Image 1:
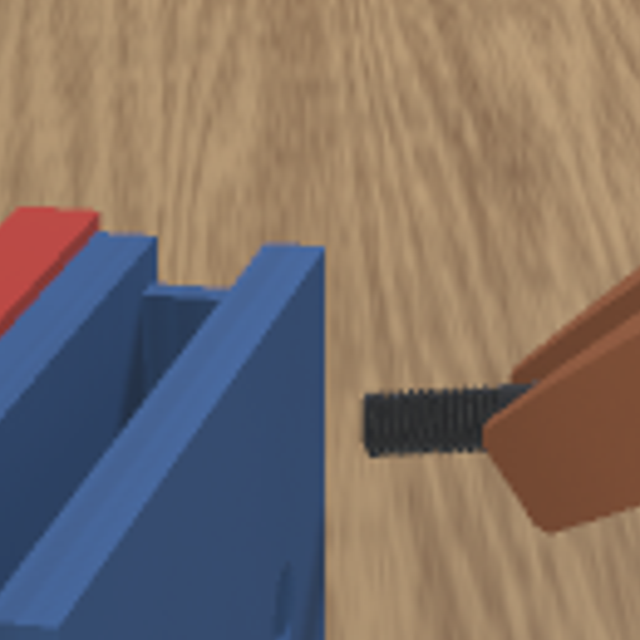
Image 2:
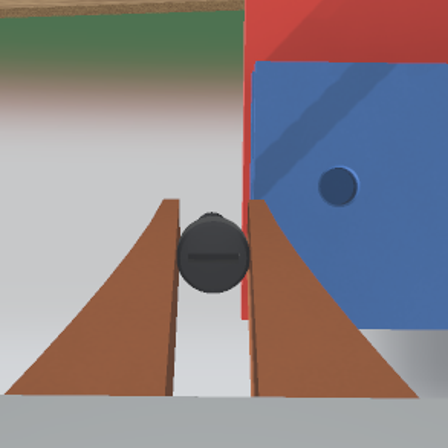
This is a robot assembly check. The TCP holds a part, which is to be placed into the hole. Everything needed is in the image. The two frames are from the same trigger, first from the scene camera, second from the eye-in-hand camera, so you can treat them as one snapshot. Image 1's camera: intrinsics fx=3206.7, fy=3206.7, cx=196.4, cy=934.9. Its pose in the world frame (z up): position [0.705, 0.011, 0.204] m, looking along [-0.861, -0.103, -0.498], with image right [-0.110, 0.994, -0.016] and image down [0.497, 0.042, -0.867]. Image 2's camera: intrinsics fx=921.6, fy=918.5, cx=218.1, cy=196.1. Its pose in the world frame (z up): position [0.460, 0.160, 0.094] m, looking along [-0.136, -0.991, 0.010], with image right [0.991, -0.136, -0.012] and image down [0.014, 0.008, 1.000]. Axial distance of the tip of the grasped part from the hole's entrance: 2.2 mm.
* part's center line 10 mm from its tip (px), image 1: [479, 419]
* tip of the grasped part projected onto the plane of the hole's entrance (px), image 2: [211, 227]
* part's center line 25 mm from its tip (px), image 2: [213, 256]

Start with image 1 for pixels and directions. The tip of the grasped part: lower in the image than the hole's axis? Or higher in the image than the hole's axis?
higher

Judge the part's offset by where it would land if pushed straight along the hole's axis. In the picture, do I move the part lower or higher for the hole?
Move it lower in the picture.
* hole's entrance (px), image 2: [339, 186]
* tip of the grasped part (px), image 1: [368, 424]
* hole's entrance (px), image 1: [284, 608]
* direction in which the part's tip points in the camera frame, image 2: [-0.02, -0.15, 0.99]

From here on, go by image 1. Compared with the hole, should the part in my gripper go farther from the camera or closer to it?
It should go closer to the camera.

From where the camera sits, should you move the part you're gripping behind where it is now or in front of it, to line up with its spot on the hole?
In front
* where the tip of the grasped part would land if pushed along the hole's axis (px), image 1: [343, 423]
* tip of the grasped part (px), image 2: [211, 227]
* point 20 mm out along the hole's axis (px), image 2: [355, 186]
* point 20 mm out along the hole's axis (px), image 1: [521, 630]

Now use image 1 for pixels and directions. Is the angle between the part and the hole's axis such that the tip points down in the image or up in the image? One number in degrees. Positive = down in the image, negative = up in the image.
7

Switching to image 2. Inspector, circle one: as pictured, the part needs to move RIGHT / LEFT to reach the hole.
Right

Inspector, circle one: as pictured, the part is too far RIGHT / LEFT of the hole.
Left
